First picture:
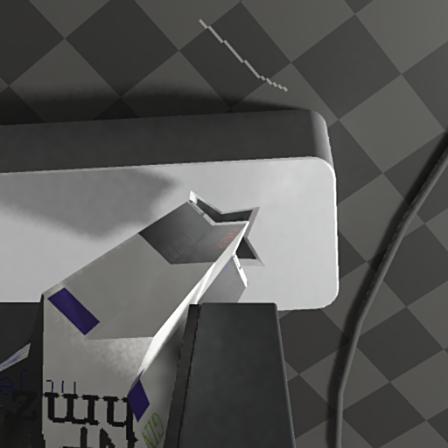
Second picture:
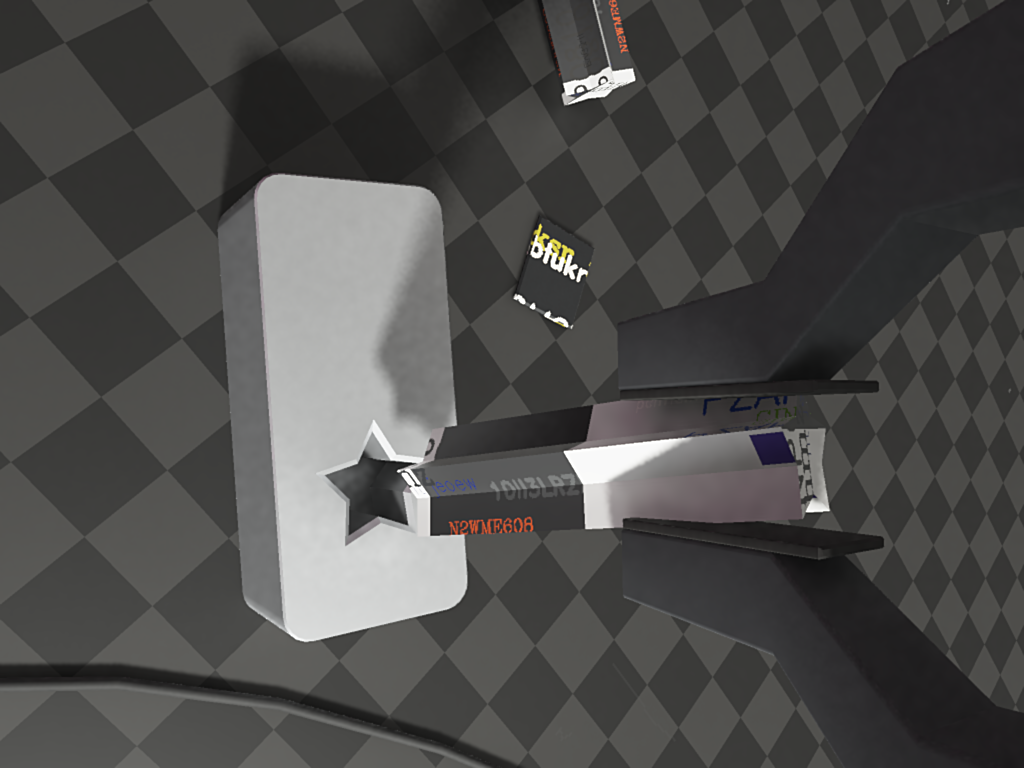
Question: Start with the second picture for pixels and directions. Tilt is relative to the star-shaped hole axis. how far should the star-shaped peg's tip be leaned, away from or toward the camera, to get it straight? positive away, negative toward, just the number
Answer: +19°
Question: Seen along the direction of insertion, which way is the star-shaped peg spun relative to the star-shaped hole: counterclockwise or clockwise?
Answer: It's spun clockwise.
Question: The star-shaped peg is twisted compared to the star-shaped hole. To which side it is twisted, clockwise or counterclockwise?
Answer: Clockwise
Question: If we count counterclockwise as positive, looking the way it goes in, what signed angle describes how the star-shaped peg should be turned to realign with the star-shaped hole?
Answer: 4°
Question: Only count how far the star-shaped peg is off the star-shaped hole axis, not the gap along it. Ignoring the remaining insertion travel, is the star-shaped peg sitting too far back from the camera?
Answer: Yes.
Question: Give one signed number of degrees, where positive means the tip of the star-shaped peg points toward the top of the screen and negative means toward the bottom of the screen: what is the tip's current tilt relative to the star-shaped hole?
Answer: -10
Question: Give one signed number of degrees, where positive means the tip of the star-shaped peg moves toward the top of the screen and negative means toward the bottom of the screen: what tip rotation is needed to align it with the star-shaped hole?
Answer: 10
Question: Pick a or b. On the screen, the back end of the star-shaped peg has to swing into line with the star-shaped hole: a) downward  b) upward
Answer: a
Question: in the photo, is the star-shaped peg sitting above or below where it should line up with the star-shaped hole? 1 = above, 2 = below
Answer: 1
